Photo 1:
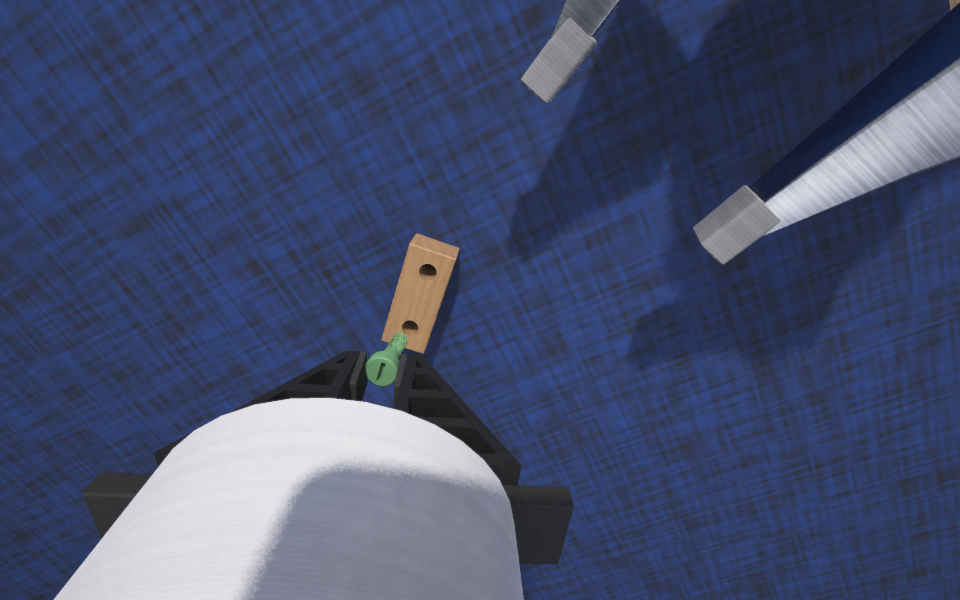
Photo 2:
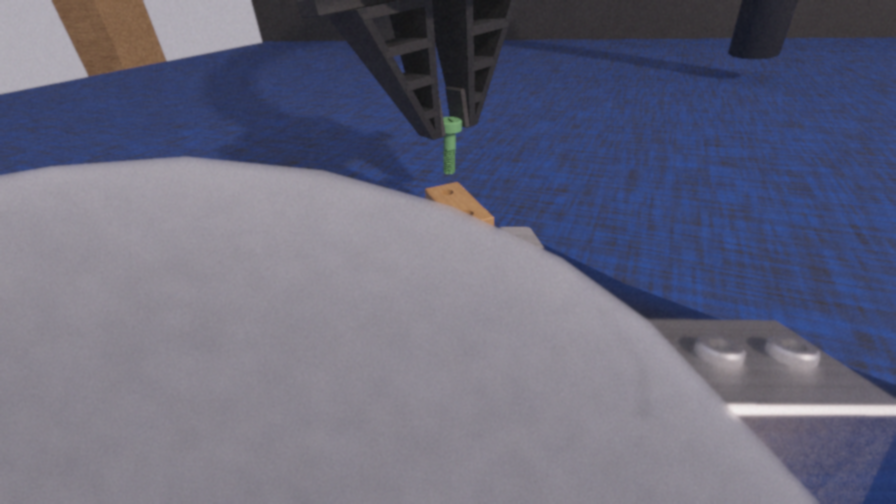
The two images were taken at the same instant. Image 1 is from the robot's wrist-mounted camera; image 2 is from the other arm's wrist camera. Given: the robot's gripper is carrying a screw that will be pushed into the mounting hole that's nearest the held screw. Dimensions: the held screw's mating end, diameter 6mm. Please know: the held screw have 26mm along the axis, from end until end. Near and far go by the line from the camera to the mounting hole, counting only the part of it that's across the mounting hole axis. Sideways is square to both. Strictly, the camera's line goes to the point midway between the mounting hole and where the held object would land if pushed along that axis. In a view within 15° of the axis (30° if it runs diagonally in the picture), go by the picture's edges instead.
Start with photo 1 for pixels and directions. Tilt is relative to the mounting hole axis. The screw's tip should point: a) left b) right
a
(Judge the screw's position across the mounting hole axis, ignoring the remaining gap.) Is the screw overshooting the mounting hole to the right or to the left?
left
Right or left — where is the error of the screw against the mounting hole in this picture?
Left
